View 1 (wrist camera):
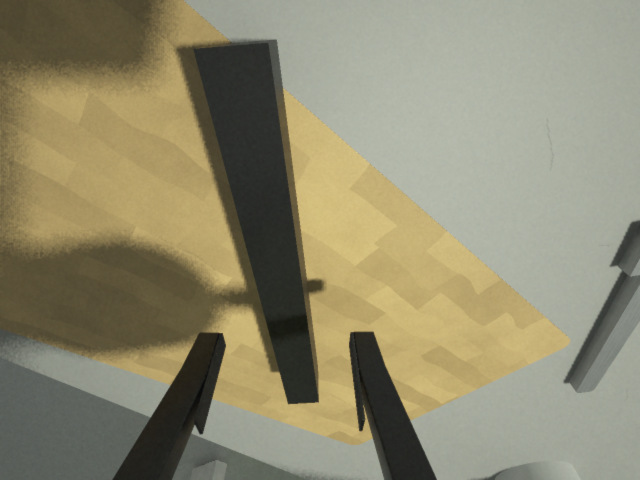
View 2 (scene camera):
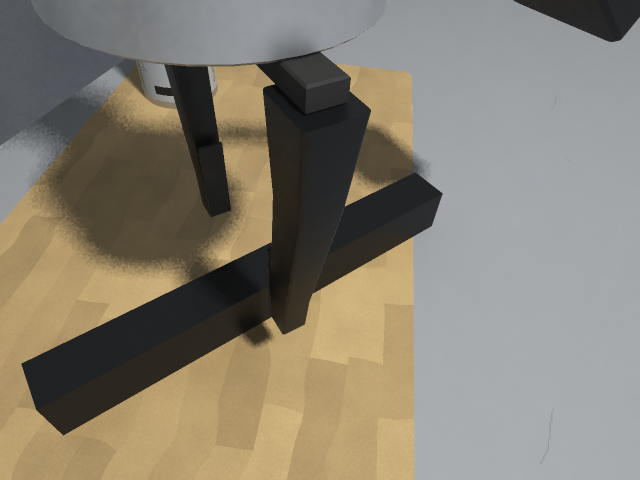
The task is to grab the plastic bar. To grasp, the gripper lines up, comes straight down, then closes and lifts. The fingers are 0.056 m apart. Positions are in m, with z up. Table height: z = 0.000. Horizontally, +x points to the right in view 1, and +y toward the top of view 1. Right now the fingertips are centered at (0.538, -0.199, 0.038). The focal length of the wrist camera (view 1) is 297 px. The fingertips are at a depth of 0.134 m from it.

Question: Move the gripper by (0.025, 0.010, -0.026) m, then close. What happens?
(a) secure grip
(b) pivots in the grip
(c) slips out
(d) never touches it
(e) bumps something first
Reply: e

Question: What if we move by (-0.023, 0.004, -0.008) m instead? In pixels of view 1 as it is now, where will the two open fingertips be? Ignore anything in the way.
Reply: (176, 321) and (298, 320)

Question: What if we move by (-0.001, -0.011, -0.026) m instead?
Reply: (237, 310) and (341, 309)

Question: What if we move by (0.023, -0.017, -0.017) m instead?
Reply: (281, 330) and (387, 329)

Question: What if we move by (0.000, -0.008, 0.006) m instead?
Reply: (225, 361) and (349, 360)

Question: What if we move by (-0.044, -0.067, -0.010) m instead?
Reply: (176, 394) and (269, 392)

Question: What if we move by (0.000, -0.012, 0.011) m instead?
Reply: (223, 376) and (350, 374)

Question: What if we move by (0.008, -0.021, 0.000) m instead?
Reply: (248, 365) and (362, 363)

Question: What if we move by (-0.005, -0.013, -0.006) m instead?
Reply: (221, 345) and (335, 344)
